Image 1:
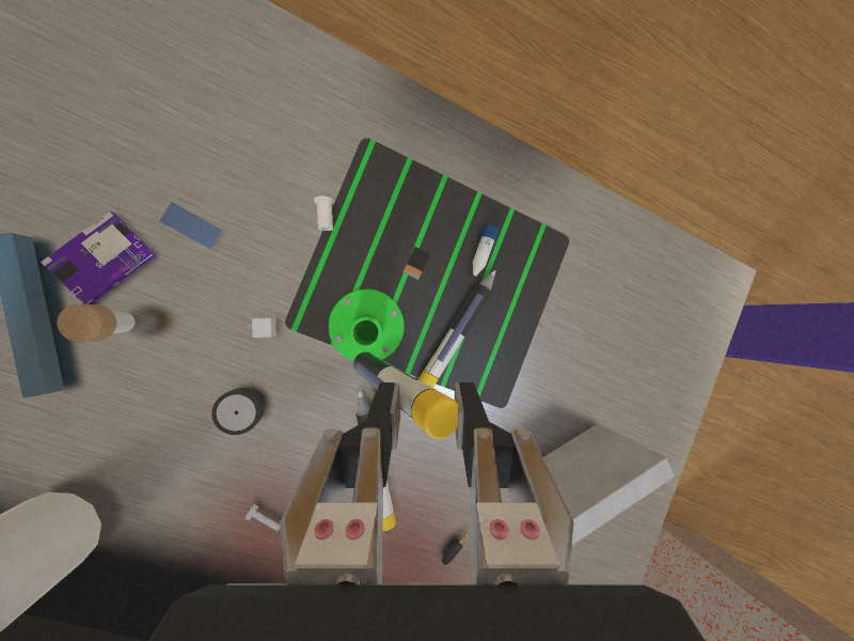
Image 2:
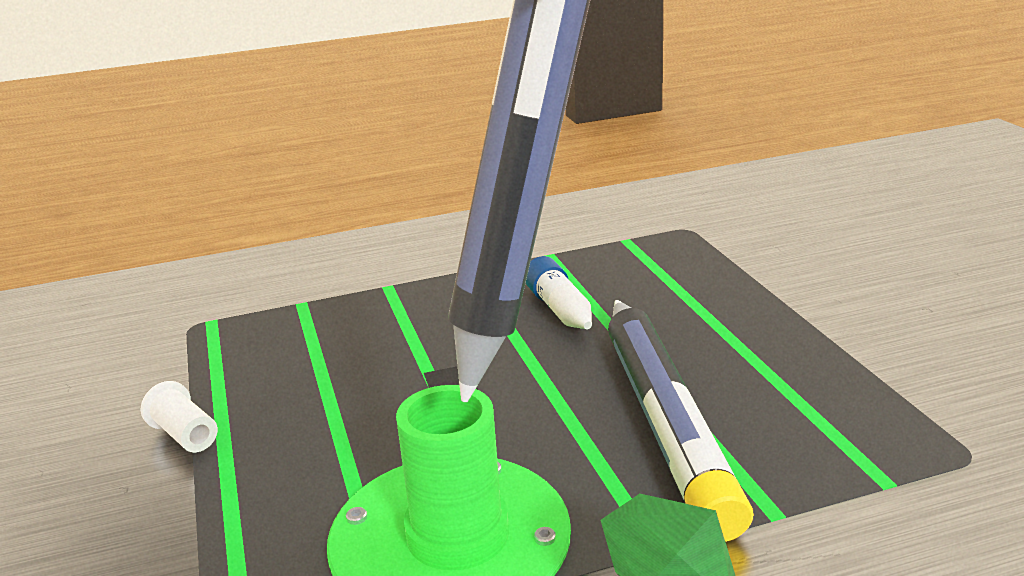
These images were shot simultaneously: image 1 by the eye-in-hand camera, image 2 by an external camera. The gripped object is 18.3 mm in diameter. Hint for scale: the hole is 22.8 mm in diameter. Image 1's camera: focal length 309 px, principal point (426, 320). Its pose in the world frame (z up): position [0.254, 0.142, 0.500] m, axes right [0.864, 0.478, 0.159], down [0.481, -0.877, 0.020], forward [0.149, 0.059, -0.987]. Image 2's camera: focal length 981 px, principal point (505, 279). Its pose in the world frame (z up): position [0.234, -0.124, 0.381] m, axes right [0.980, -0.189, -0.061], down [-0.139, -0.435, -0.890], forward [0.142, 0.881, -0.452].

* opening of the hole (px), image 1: (365, 332)
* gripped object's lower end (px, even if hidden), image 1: (357, 358)
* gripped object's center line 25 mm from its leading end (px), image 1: (365, 363)
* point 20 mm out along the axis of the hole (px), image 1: (365, 334)
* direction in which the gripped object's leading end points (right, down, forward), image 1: [-0.45, -0.07, 0.89]
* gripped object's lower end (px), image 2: (464, 400)
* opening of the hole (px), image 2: (444, 411)
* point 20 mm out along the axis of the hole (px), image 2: (438, 354)
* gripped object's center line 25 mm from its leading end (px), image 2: (482, 316)
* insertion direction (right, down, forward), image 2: [0.06, 0.89, 0.45]
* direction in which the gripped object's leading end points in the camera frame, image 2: [-0.21, 0.93, 0.30]
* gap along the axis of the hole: 17.0 mm
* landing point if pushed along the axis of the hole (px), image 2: (469, 450)
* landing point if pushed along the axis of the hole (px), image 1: (358, 355)
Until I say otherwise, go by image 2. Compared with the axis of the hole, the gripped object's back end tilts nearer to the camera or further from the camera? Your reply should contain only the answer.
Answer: further
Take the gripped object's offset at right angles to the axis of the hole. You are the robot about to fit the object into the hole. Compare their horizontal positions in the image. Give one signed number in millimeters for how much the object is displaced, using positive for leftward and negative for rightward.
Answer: -6.0 mm
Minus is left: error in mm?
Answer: 6.0 mm
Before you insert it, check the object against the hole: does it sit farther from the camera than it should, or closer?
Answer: Closer
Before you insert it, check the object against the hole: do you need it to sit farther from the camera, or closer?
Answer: Farther
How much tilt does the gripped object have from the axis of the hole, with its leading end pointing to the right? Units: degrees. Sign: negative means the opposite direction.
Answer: -16.3
